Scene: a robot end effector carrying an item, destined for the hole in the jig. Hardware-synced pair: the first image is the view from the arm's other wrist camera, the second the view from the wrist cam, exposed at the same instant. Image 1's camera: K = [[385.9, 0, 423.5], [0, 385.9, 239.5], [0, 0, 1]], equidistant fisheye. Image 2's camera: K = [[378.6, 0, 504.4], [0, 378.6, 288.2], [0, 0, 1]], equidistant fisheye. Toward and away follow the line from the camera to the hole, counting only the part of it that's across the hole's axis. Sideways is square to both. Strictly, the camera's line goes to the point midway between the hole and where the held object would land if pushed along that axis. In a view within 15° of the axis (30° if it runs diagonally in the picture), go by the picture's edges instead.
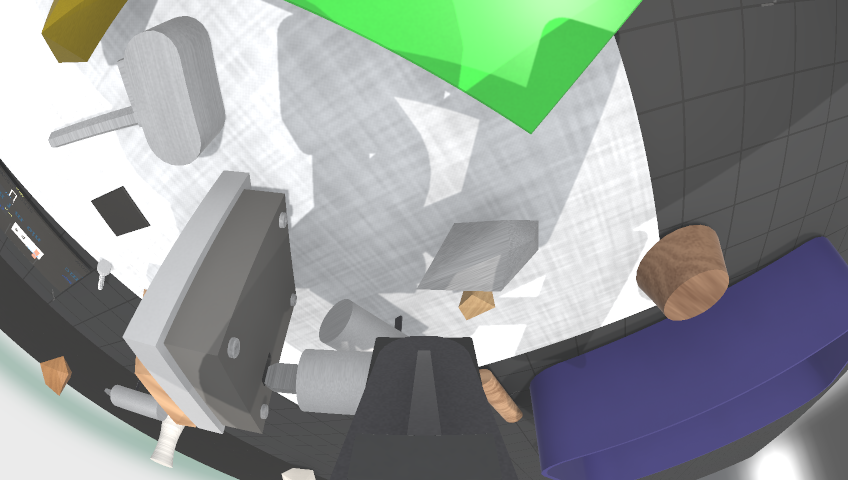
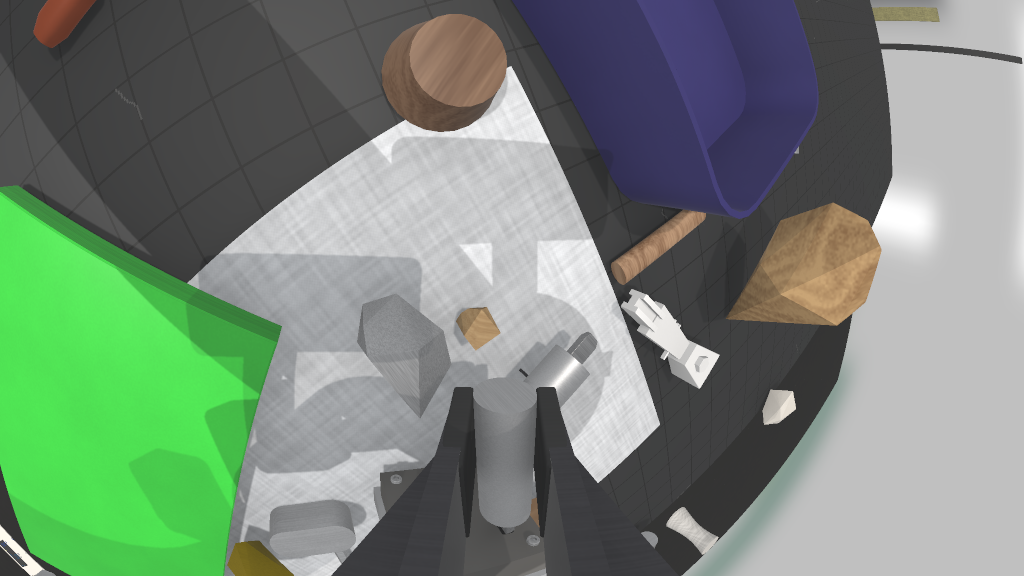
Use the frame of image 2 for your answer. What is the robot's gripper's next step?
Tilt the item's tail end 8° right and 5° away from the camera, pivoting on its tip. Shift the item 1.1 mm left and 2.4 mm away from the camera. Then guide it straight in.

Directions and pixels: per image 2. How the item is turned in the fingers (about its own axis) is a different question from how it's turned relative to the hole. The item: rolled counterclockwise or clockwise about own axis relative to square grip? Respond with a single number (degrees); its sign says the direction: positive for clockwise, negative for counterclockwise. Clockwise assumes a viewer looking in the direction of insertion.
-27

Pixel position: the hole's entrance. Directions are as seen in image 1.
(266, 369)

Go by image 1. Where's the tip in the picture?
(267, 376)

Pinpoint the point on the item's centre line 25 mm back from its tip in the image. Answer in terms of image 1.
(350, 382)

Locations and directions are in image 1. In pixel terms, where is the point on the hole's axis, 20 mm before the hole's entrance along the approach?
(332, 379)

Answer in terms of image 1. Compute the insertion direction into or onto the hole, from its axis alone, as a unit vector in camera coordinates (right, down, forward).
[-0.99, -0.12, -0.10]

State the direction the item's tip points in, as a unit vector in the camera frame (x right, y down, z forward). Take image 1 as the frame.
[-1.00, 0.00, 0.00]

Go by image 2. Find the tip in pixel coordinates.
(504, 527)

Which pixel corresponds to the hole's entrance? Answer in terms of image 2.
(502, 523)

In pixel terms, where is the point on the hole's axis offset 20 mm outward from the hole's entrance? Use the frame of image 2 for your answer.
(511, 485)

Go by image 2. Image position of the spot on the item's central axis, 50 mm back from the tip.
(504, 417)

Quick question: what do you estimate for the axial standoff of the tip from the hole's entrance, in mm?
0.9 mm

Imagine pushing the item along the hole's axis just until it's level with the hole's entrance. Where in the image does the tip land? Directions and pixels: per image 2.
(504, 529)

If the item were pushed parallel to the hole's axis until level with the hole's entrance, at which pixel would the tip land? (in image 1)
(264, 375)

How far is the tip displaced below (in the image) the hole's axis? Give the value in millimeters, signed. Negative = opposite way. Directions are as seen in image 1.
2.1

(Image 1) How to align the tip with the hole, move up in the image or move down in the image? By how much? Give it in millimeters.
up, 2.1 mm

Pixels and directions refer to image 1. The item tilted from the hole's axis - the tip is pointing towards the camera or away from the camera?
away

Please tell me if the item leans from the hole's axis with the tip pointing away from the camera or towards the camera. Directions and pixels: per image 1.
away

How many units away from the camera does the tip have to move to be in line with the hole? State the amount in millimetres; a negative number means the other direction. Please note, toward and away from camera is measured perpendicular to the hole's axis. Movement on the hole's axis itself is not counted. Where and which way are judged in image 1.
1.5

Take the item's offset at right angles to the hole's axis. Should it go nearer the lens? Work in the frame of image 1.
No
